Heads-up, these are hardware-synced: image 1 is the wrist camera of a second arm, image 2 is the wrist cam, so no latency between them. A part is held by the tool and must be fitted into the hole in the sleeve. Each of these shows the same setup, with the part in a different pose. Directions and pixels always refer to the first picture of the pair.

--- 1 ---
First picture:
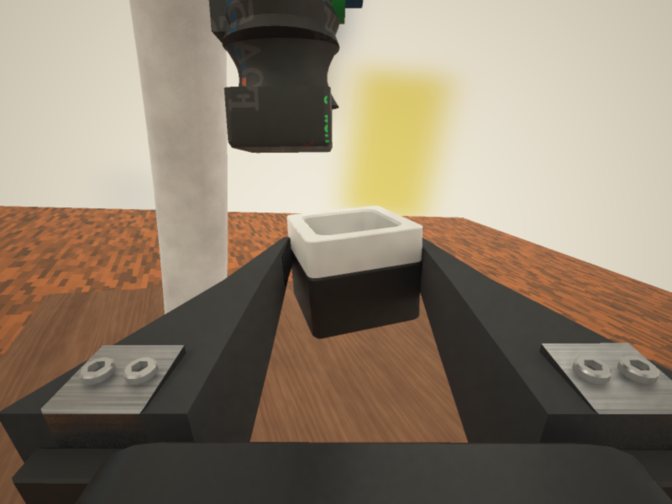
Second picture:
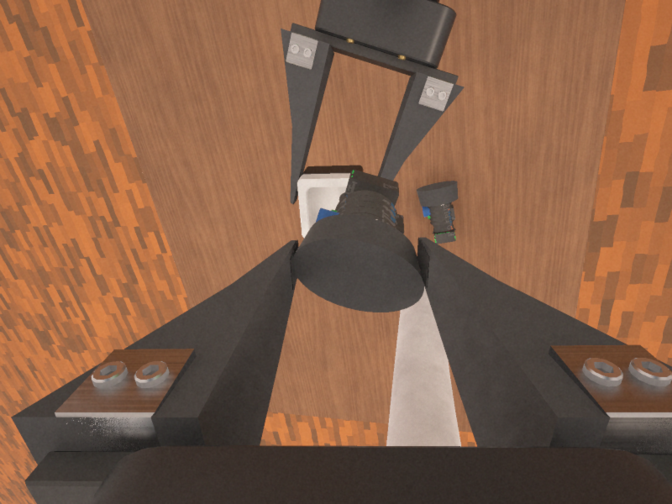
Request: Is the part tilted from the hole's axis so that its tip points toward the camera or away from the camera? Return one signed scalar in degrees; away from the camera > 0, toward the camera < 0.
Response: -6

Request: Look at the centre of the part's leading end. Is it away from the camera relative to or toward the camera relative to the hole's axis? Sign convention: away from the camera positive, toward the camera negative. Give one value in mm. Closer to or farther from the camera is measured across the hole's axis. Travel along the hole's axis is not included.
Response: -26.2

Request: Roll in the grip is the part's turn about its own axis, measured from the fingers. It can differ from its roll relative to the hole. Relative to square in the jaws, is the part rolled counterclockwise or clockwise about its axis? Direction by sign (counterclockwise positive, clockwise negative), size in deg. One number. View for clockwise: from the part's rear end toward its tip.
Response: -16
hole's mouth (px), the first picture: (348, 220)
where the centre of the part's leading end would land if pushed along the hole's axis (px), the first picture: (294, 241)

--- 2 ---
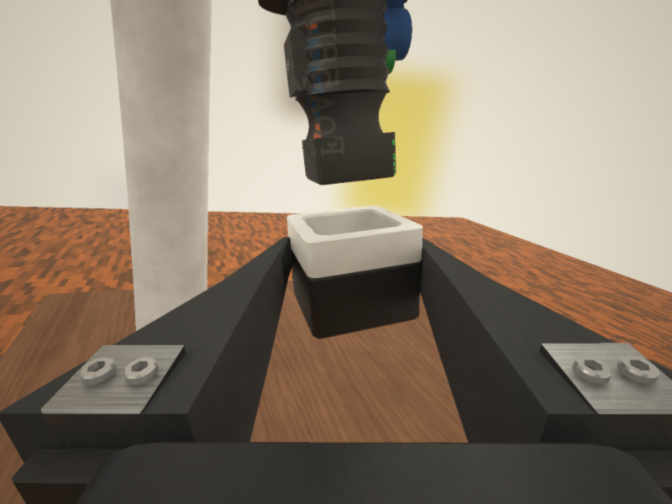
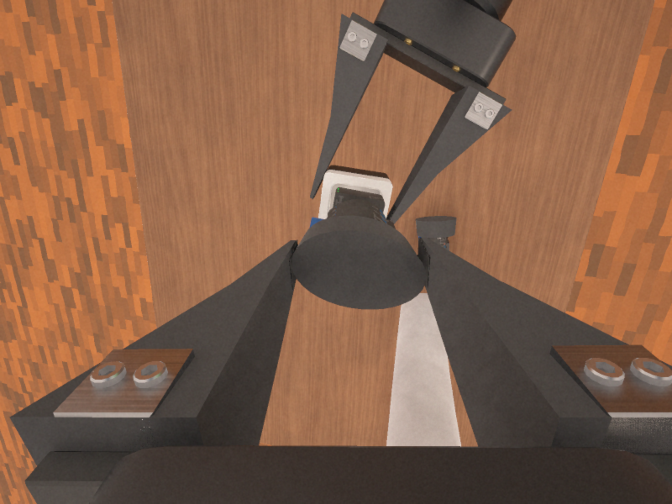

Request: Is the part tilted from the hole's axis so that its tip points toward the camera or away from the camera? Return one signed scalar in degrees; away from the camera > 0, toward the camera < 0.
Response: -1

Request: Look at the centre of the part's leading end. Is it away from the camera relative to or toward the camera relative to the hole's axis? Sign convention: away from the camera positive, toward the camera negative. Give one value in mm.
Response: -4.0

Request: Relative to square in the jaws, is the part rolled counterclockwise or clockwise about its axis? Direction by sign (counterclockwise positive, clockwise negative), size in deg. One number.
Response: -12
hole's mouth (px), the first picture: (348, 220)
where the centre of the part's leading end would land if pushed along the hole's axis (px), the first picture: (349, 222)

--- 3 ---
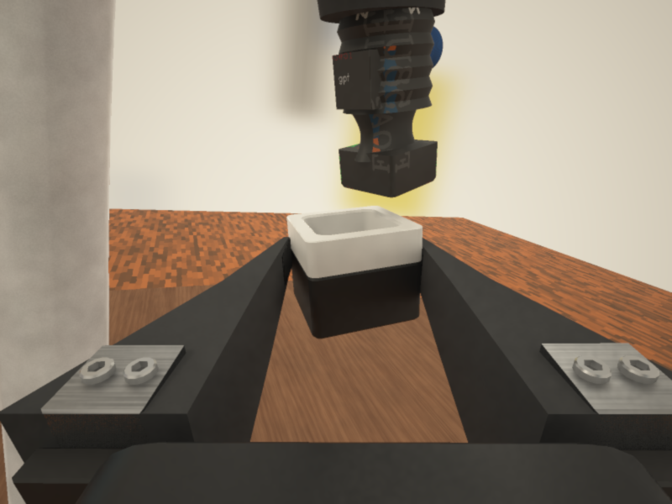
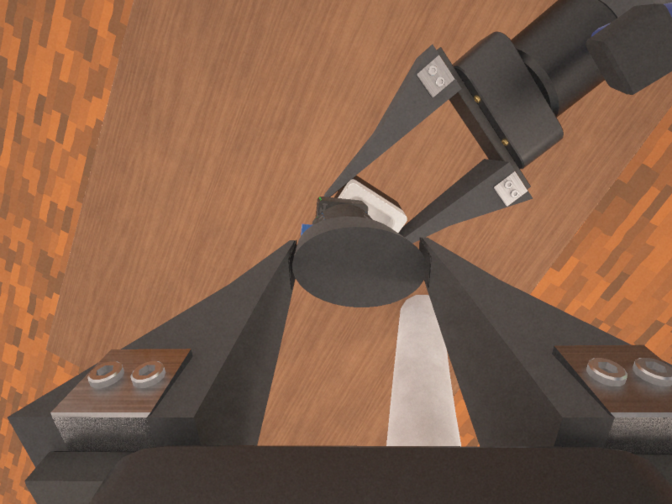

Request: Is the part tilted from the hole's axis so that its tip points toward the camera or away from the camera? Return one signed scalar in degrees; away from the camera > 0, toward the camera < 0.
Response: 8

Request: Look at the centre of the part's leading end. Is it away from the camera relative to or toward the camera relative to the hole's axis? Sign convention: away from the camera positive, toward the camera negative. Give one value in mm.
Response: 7.4

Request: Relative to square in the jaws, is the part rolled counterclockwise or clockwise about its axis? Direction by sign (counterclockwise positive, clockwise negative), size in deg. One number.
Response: -9
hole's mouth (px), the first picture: (348, 220)
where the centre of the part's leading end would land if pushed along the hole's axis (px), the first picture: (387, 215)

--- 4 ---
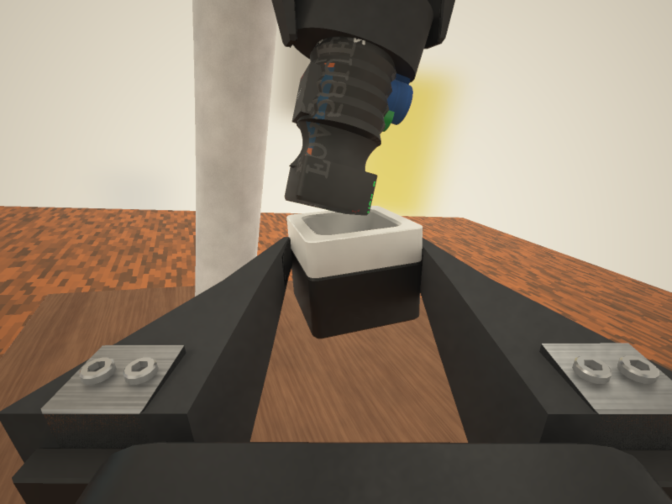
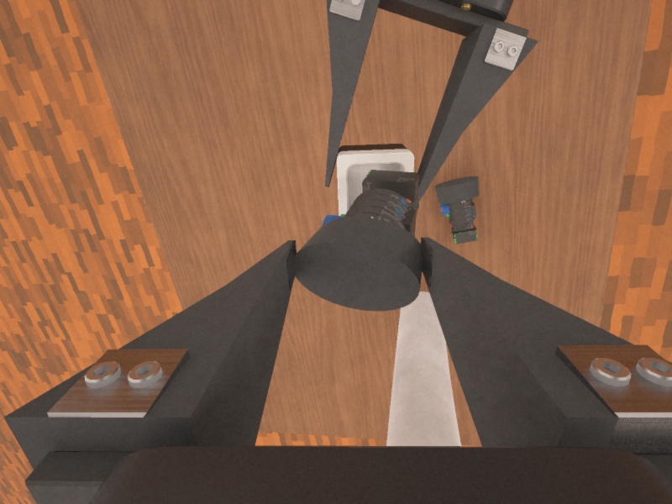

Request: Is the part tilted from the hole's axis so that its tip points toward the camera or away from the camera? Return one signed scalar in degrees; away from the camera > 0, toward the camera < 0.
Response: -15

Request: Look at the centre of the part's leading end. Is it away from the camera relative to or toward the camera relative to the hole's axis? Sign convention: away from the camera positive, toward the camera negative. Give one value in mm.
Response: -3.6

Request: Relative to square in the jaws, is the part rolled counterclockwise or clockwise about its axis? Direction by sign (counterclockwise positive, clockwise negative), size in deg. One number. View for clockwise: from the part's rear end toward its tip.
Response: 2
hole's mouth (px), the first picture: (348, 220)
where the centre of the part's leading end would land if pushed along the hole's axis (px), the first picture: (324, 223)

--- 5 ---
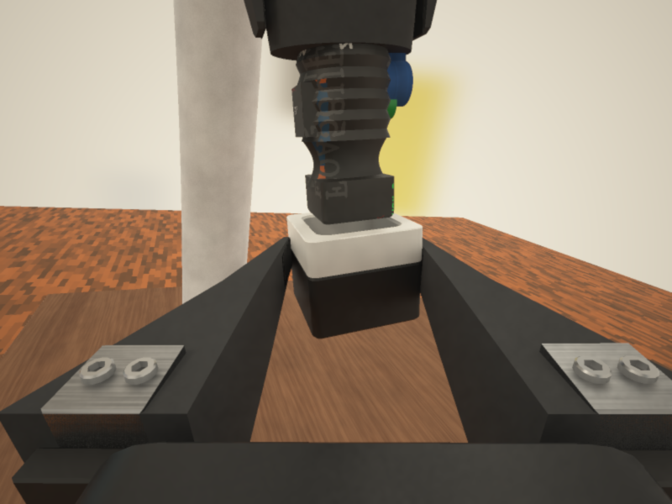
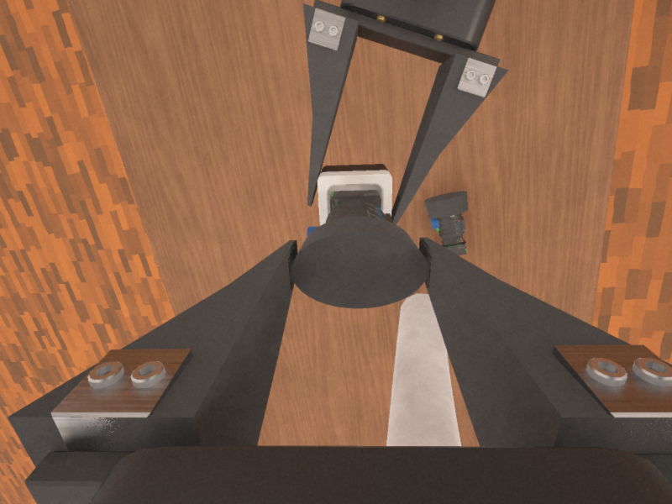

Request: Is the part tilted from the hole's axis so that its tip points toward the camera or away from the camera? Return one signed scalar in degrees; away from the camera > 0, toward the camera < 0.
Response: 0

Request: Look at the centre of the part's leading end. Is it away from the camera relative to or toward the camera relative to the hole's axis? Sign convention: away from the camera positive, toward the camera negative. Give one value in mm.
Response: 0.0

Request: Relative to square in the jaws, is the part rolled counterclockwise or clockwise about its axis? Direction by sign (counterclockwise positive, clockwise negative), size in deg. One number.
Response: 0
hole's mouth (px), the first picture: (348, 220)
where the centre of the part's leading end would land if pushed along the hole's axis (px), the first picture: (348, 220)

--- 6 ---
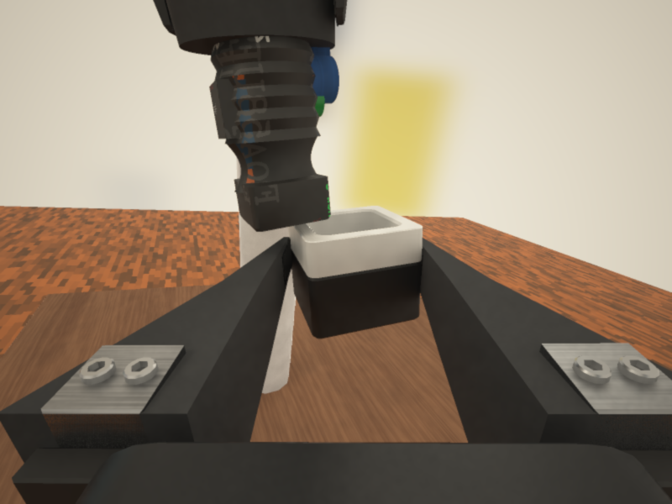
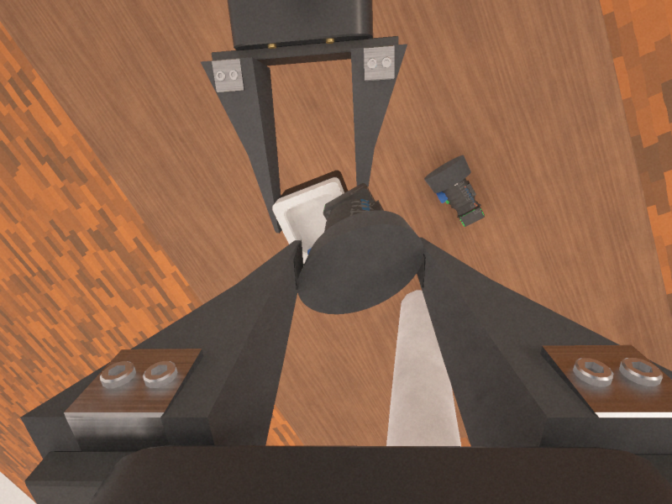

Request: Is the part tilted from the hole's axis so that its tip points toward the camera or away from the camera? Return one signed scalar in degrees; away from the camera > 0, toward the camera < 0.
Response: 1

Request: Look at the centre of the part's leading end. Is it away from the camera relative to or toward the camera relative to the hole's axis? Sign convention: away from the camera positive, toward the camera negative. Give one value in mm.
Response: -6.9

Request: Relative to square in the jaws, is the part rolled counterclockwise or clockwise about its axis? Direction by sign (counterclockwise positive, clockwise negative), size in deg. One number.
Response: 28
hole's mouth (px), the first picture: (348, 220)
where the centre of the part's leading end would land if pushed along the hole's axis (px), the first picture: (284, 228)
